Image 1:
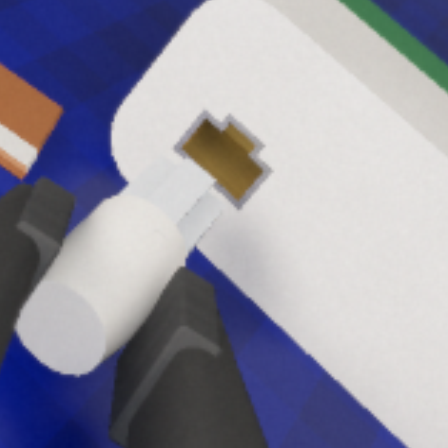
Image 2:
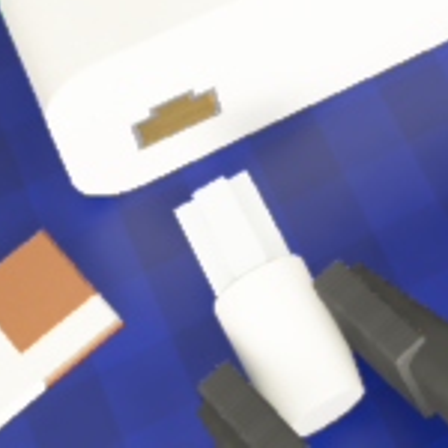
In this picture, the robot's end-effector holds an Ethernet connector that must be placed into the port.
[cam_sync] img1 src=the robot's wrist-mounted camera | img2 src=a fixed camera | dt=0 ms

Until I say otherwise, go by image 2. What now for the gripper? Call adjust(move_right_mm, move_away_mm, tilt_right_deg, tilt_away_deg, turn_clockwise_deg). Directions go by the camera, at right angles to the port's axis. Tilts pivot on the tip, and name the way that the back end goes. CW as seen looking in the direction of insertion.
adjust(0.0, -0.9, -2, -5, 3)
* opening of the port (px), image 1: x=222, y=159
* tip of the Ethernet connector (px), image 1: x=183, y=194
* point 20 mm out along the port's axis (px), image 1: x=171, y=203
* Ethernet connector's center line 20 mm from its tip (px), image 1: x=122, y=259
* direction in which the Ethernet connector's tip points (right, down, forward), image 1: [0.41, -0.22, 0.88]
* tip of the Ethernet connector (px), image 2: x=213, y=197
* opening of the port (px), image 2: x=177, y=118
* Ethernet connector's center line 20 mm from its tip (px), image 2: x=272, y=310
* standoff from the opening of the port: 15 mm
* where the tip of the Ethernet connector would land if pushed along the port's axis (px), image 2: x=178, y=121
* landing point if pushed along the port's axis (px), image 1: x=219, y=163
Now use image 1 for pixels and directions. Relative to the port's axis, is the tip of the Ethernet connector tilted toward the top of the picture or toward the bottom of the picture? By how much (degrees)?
5.6° up
